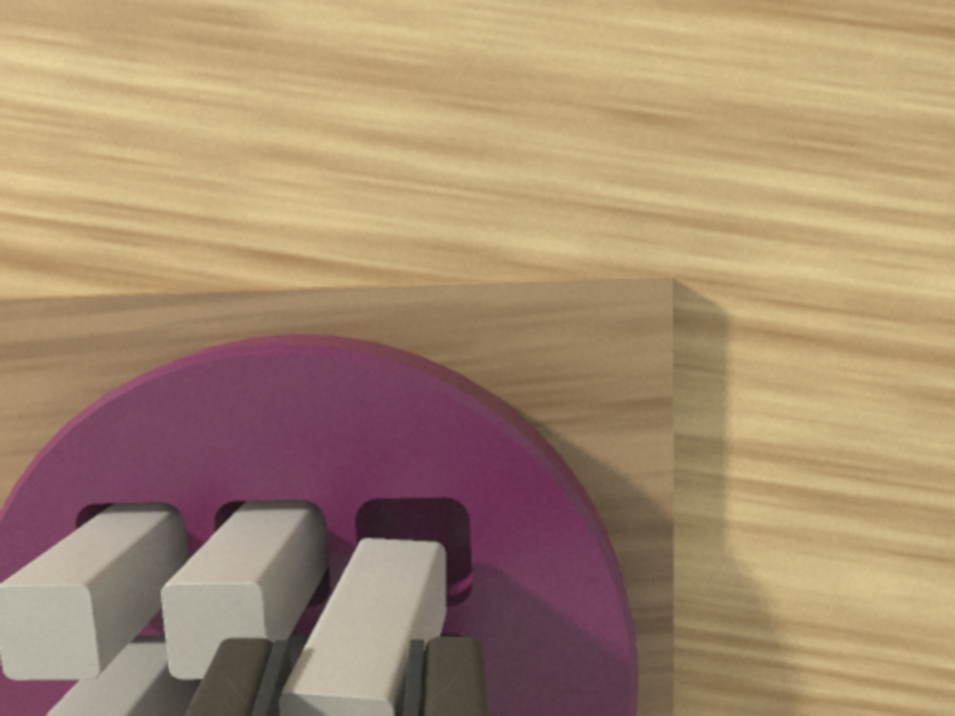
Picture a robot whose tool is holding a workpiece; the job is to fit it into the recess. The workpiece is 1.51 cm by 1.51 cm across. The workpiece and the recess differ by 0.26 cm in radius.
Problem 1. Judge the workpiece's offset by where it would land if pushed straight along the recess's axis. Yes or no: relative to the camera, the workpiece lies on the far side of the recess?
Yes

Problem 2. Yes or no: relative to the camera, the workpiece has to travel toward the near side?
Yes

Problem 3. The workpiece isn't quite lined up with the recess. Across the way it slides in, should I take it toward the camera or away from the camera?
toward

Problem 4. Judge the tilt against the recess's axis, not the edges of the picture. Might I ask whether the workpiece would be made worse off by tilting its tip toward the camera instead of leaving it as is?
Yes

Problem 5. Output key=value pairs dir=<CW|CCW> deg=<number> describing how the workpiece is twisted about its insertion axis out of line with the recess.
dir=CW deg=3

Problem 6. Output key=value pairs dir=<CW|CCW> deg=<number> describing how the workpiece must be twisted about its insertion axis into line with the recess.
dir=CCW deg=3
